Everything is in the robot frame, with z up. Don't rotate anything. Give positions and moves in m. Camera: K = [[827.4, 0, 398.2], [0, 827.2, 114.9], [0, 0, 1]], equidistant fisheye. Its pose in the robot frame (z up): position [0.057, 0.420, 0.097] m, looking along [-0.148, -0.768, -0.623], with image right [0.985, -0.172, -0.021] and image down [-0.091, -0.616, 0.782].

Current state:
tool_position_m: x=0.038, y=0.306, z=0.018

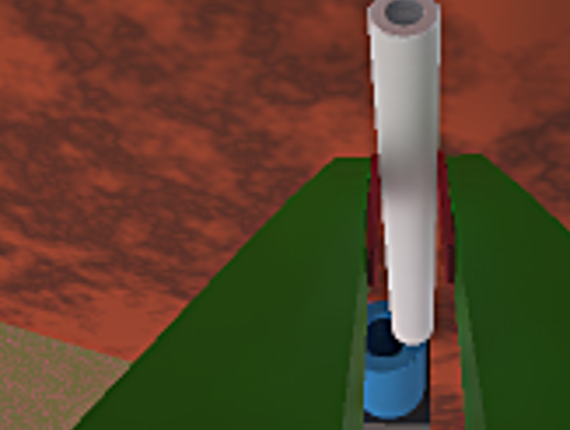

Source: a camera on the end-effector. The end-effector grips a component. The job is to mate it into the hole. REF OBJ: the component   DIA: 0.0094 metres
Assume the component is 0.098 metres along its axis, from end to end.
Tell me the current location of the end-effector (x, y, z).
x=0.038, y=0.306, z=0.018
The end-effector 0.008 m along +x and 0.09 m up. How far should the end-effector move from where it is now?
x=0.008, y=0.000, z=0.090
